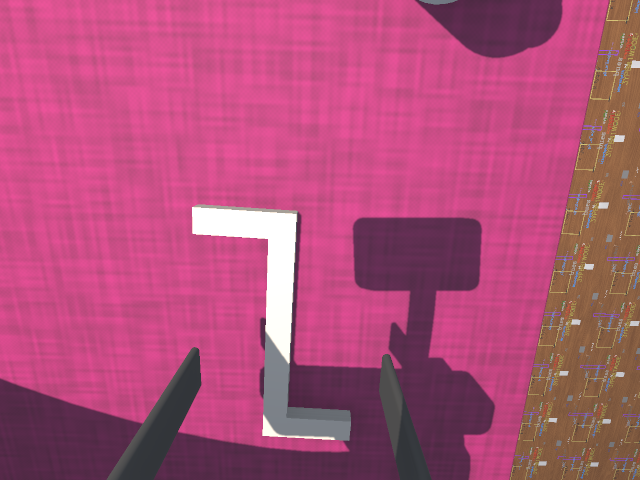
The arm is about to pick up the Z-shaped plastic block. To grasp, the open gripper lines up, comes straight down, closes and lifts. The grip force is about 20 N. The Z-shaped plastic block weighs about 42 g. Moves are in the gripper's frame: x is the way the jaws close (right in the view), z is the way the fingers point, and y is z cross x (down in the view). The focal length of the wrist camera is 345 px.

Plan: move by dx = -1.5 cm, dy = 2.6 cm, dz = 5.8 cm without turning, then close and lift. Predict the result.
The fingers miss it, and close on air.
